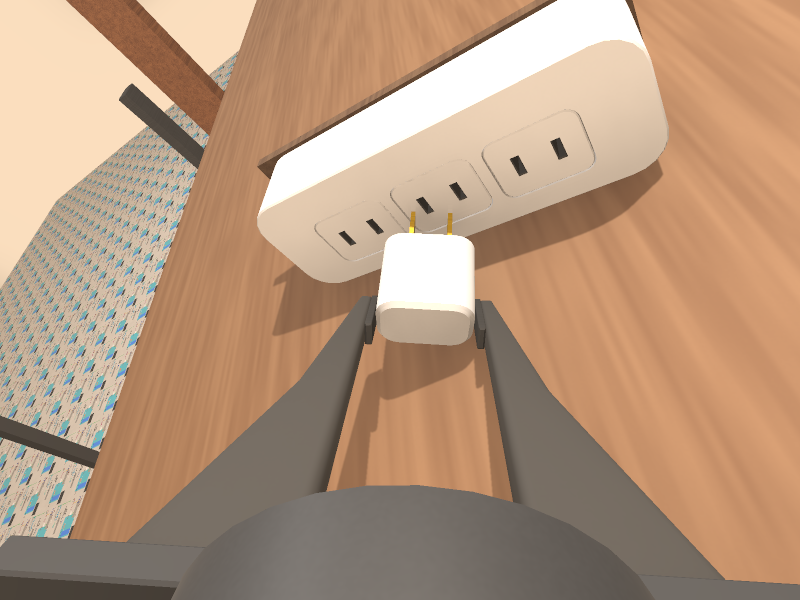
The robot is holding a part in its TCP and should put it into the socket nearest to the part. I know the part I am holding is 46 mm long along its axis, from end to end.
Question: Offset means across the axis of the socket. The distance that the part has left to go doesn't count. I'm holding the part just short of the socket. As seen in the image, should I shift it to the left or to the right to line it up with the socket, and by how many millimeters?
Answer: To the right, 3.0 mm
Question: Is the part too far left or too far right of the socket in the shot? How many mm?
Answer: Left, 3.0 mm
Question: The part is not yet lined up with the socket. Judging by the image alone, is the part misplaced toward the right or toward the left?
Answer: Toward the left
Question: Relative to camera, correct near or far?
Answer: Near
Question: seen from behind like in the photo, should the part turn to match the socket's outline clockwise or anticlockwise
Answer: anticlockwise
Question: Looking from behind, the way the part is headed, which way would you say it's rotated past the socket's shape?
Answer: Clockwise.
